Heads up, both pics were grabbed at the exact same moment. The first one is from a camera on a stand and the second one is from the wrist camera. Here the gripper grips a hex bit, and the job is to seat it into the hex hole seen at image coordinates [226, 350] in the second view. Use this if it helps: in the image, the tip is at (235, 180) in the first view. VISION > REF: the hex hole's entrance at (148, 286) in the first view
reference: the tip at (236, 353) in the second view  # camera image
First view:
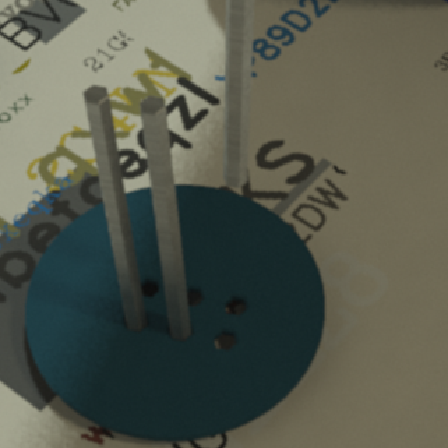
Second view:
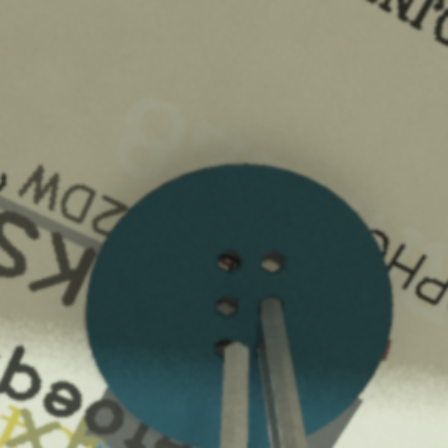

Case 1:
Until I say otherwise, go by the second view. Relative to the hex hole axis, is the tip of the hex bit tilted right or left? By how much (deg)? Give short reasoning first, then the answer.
Tip at (236, 353)
20 mm back along its center line: (234, 412)
If it were straight, that would be at (243, 416)
The difference has a component of 8.2 px left
At about 6.91 px/mm, that's 8.2 / 6.91 = 1.2 mm
Its back end leans asin(1.2 / 20) = 3° that way, so its tip points right
Final answer: Right, 3 degrees

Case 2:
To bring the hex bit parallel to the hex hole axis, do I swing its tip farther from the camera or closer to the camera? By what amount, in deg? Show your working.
Tip at (236, 353)
20 mm back along its center line: (234, 412)
If it were straight, that would be at (243, 416)
The difference has a component of 4.8 px closer to the camera
At about 6.06 px/mm, that's 4.8 / 6.06 = 0.8 mm
Its back end leans asin(0.8 / 20) = 2° that way, so its tip points farther from the camera
Final answer: Closer, 2 degrees

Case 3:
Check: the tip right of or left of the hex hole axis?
Right

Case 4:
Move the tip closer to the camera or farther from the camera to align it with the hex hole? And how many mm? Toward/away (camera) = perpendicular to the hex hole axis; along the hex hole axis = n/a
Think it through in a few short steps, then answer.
The second view: tip at (236, 353), hex hole at (226, 350)
The first view: tip at (235, 180), hex hole at (148, 286)
Let g be the gap along the axis, d the offset away from the second view's camera, and s the offset to the right in the second view
s ≈ 1.8 mm
In the second view it looks 0.7 mm out along the axis: 0.45 g + 0.89 d - 0.01 s = 0.7
In the first view it looks 17.4 mm across the axis (right is positive): -0.96 d - 0.28 s = 17.4
Solving: g = 38.5 mm, d = -18.7 mm
Final answer: Farther, 18.7 mm
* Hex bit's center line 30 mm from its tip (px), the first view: (238, 48)
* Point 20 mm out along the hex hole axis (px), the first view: (138, 226)
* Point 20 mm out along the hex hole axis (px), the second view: (230, 400)
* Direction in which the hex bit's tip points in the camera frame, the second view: [0.01, -0.55, 0.84]
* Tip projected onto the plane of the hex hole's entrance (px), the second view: (226, 258)
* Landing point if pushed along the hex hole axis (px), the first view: (240, 302)

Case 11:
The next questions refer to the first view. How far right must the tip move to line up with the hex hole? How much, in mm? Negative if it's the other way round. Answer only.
-17.8

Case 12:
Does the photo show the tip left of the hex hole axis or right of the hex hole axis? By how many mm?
Right, 17.8 mm

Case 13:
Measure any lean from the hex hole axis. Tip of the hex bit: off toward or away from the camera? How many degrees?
Toward, 3°

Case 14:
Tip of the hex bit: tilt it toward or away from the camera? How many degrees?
Away, 3°
